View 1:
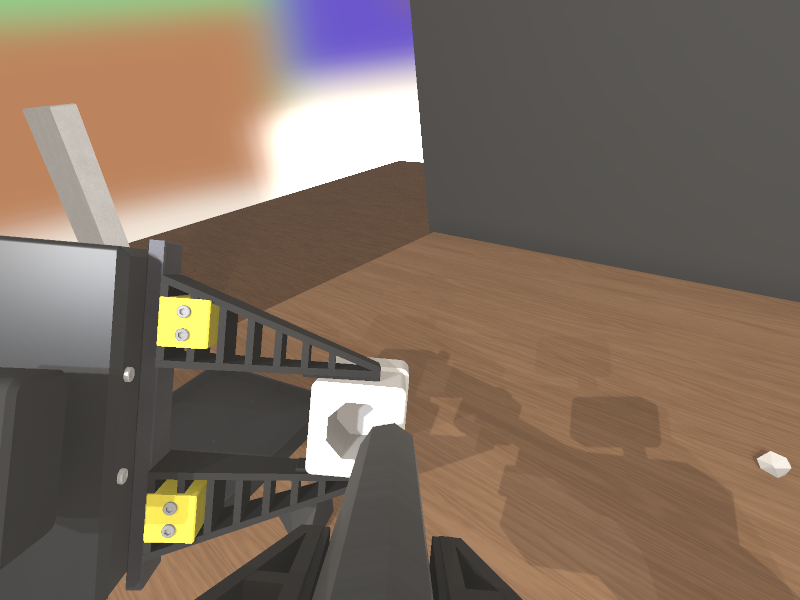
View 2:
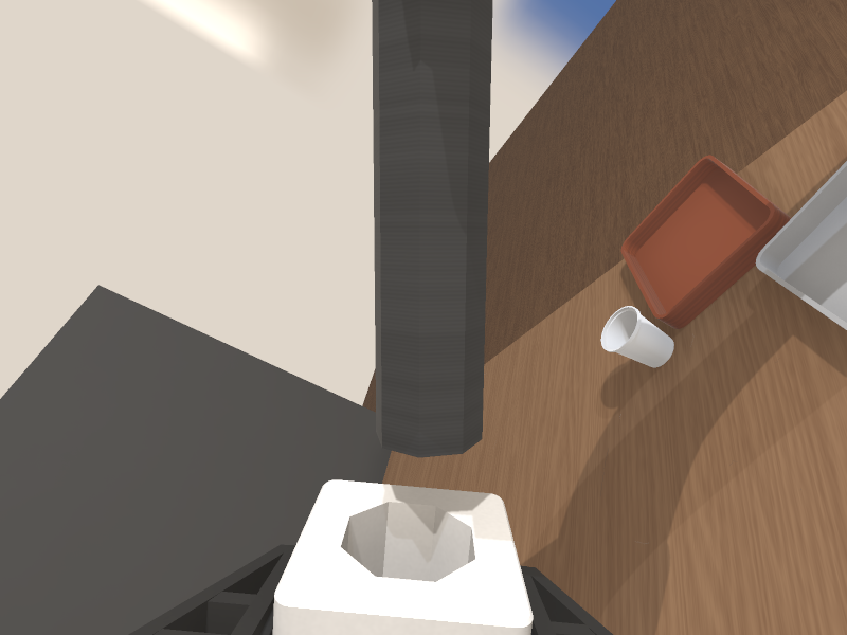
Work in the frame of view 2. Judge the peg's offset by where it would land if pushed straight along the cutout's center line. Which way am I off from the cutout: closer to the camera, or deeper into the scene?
Deeper into the scene.
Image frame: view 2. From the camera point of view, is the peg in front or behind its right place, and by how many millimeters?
Behind, 12.3 mm
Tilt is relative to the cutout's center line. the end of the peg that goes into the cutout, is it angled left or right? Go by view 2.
right
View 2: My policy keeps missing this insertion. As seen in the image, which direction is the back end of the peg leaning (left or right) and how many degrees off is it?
Left, 4 degrees
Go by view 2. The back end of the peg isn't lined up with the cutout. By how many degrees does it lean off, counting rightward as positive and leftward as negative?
-4°
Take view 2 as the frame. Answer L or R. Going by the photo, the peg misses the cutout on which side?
R
